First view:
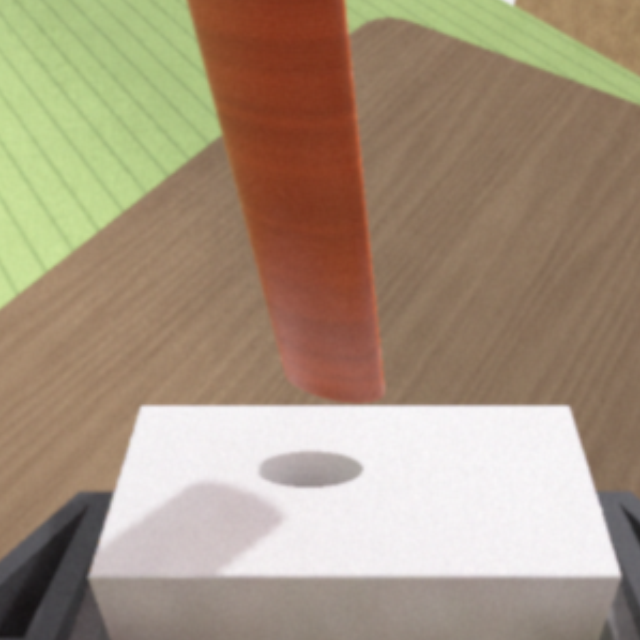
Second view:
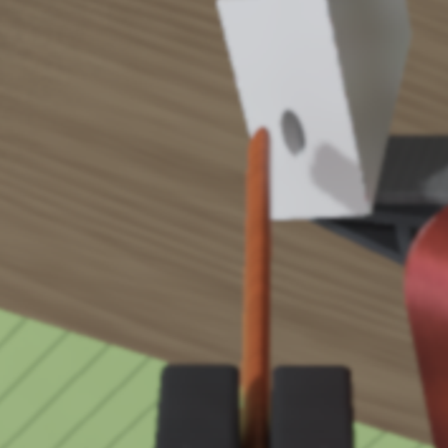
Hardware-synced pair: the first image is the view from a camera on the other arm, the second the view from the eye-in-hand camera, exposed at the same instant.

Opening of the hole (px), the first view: (310, 468)
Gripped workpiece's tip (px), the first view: (333, 381)
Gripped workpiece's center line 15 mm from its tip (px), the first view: (307, 242)
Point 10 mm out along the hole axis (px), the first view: (305, 375)
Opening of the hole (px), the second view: (293, 133)
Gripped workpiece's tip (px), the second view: (259, 149)
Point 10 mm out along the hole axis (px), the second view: (279, 176)
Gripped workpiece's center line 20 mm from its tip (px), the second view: (258, 250)
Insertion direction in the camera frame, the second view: [0.17, -0.53, 0.83]
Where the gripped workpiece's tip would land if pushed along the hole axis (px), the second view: (268, 124)
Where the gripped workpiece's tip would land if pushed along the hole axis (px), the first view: (334, 435)

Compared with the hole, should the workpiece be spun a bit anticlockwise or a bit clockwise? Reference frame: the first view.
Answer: anticlockwise

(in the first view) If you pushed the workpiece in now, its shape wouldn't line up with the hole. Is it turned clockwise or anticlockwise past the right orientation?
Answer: It's turned clockwise past it.

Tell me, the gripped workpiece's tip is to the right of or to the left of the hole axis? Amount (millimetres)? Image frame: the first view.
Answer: 2 mm right

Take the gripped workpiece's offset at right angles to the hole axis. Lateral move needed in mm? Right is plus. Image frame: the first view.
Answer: -2 mm

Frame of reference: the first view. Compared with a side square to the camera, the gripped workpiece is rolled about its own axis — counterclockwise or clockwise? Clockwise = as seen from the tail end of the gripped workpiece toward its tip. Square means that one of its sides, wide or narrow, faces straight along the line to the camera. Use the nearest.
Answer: Clockwise

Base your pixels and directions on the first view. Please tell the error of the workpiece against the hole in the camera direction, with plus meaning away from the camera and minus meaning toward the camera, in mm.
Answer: +3 mm

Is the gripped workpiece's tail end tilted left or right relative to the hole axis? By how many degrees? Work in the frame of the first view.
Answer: 5 deg left

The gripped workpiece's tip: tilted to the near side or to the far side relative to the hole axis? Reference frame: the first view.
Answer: Far side

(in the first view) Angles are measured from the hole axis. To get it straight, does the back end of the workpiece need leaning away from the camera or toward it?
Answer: Away from the camera

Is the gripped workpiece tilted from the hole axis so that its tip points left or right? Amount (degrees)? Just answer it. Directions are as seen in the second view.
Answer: 11 deg left

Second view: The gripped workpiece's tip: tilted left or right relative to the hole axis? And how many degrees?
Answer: 11 deg left
